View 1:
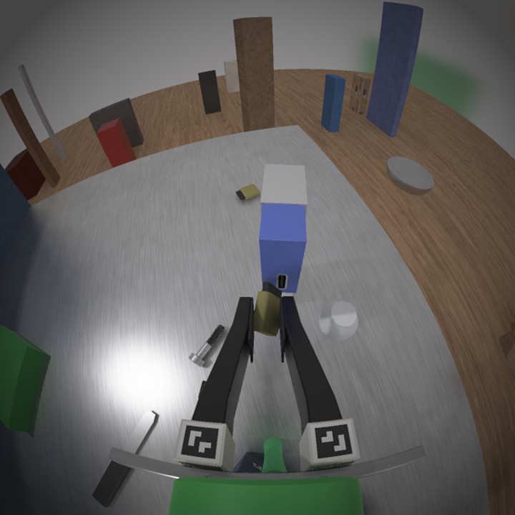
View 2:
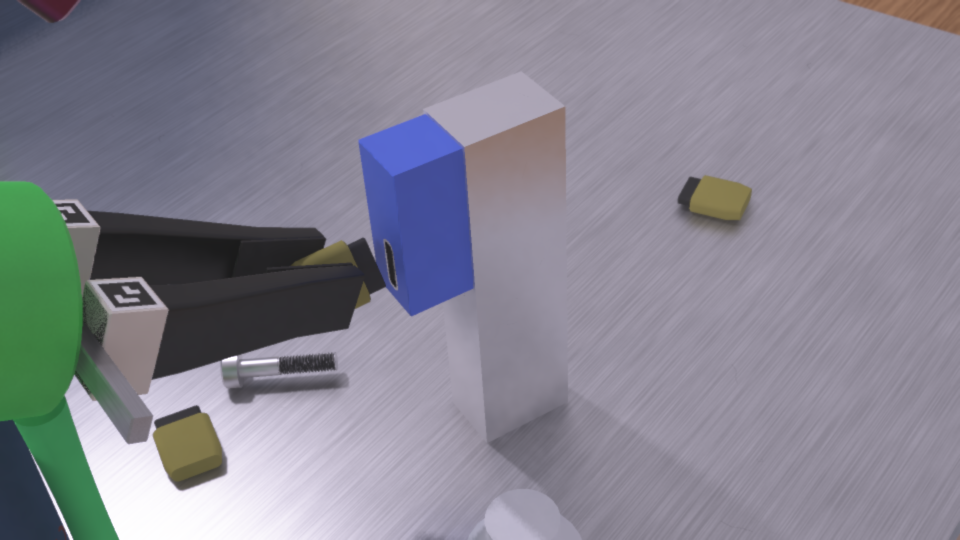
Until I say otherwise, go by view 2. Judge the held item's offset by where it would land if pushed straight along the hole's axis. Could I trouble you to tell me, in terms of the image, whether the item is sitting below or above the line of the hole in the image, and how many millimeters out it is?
Above, 3.0 mm
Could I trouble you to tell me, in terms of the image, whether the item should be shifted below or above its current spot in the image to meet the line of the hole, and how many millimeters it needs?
Below, 3.0 mm
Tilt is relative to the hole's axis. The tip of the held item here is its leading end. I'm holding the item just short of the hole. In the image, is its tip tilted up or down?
Up
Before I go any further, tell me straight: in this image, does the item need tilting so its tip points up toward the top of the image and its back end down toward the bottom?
No
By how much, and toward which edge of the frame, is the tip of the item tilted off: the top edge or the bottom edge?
2.1° toward the top edge
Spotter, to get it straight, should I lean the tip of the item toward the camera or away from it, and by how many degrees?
Away from the camera, 9.7°
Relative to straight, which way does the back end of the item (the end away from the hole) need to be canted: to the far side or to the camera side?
Camera side
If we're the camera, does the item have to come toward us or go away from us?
toward us
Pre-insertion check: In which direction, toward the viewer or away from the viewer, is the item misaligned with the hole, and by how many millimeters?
Away from the viewer, 4.5 mm
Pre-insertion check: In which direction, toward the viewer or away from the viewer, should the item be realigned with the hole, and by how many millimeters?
Toward the viewer, 4.5 mm
